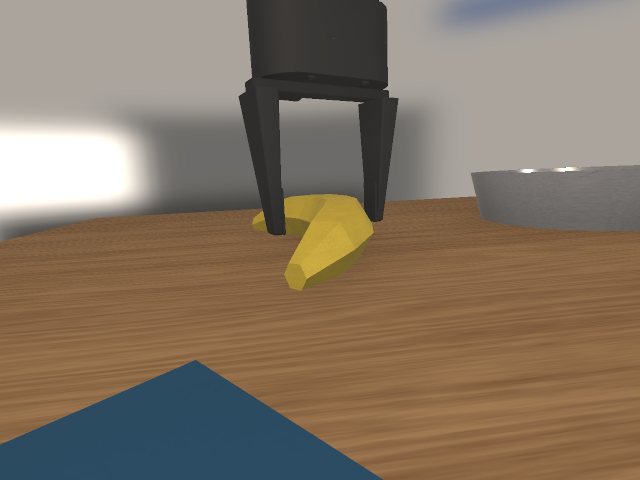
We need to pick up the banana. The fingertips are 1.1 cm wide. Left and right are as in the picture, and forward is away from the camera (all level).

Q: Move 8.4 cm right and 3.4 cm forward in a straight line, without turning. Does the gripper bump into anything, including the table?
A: Yes
